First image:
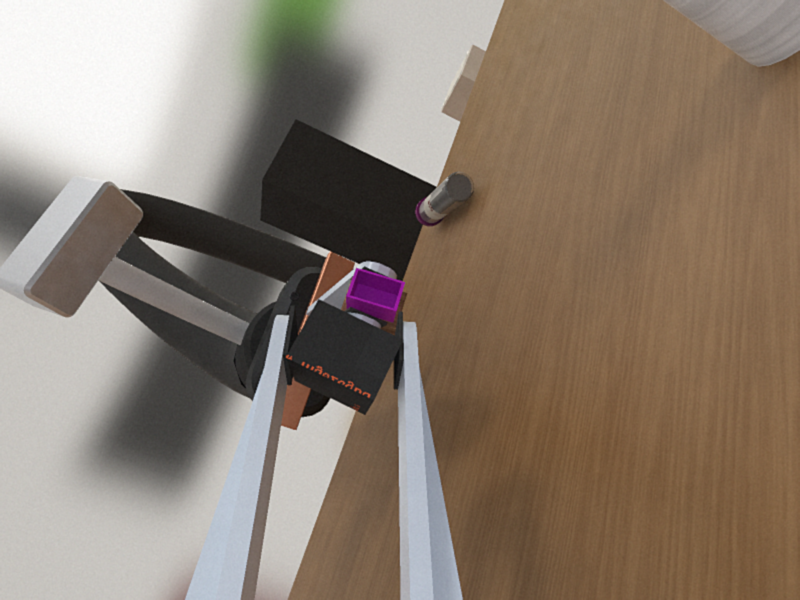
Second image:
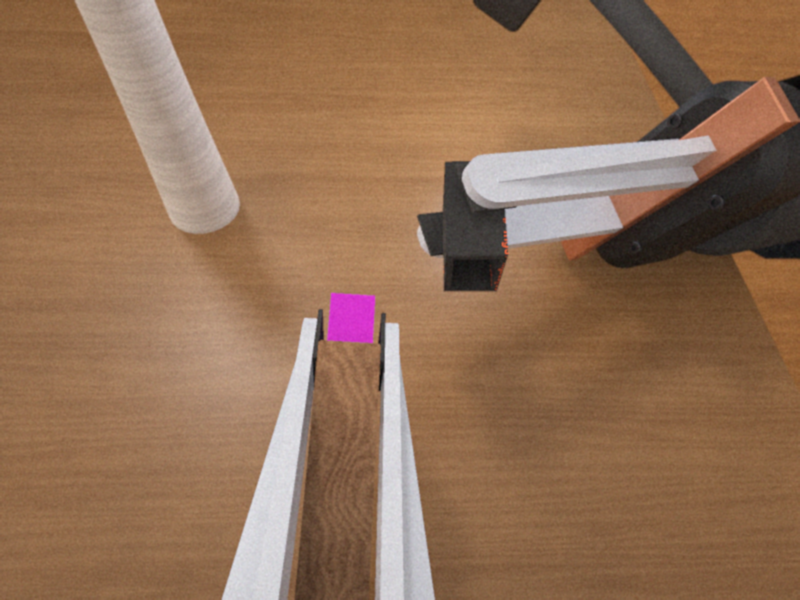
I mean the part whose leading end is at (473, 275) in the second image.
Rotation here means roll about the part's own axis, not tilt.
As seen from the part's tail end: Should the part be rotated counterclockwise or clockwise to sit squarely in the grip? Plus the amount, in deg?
23° counterclockwise
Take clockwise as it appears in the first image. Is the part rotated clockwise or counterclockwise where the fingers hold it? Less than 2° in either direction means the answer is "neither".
Clockwise
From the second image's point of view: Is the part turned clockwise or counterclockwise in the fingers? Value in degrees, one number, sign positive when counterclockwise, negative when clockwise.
23
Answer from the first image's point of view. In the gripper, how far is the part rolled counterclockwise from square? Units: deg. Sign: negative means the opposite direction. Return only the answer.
-23
